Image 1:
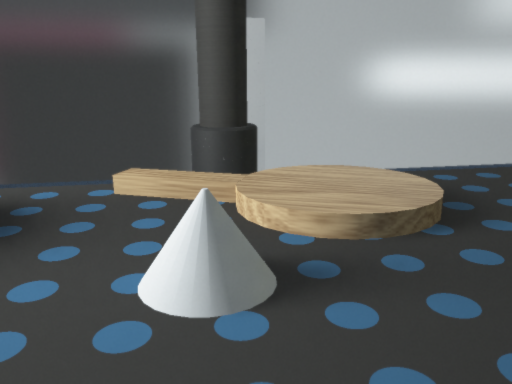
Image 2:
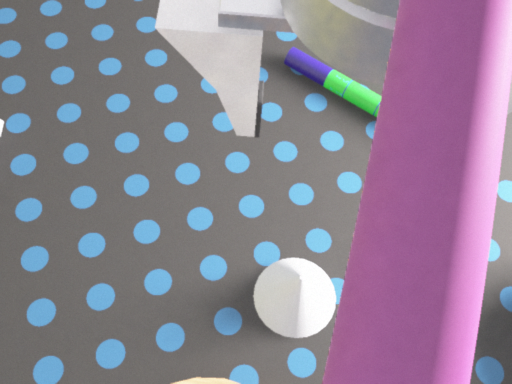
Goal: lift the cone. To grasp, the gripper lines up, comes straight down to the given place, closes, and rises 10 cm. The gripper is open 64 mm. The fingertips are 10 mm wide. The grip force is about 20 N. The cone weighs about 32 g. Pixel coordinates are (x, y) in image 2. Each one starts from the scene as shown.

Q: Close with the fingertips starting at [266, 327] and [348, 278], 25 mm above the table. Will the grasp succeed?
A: No.

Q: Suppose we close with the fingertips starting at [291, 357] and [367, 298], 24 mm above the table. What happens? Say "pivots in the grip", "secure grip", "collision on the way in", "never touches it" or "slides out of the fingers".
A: never touches it
